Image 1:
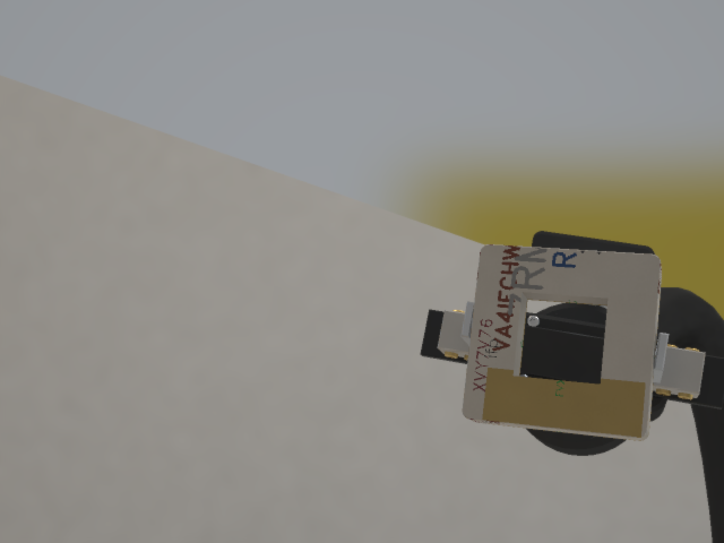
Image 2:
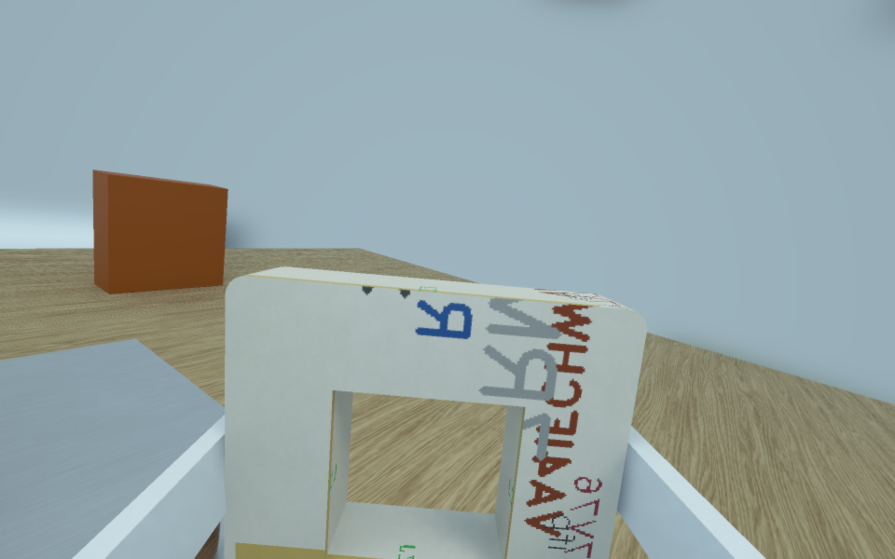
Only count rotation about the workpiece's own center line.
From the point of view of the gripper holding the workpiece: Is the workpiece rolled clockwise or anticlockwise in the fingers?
clockwise

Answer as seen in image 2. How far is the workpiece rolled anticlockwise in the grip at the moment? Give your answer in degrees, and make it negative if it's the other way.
-4

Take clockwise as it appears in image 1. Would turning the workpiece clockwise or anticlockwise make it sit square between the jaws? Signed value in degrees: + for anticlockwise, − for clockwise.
-4
